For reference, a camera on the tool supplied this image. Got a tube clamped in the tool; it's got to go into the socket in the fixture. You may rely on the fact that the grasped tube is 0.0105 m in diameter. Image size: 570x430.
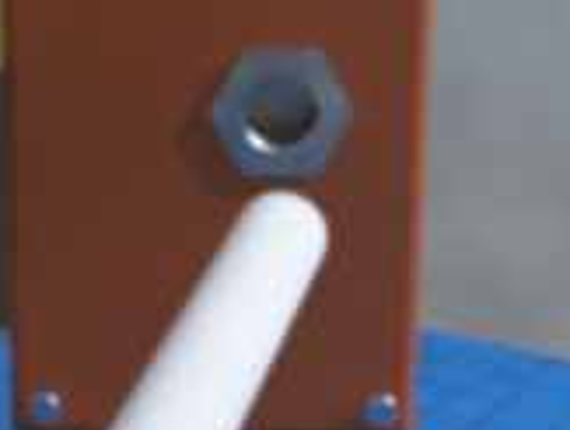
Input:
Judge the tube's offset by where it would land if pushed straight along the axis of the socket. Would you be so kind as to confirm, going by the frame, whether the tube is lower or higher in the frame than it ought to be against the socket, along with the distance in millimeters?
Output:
Lower, 4.6 mm
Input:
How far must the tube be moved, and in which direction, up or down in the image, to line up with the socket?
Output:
4.6 mm up
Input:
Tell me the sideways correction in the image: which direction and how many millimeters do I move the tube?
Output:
Right, 2.4 mm
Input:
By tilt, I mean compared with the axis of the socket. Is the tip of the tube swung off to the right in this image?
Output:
Yes.
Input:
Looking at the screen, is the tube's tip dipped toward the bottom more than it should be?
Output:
No
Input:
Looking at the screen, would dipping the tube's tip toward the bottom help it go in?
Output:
Yes
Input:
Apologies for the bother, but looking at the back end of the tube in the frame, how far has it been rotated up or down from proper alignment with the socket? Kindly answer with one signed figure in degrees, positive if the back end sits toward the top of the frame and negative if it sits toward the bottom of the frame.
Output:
-11°
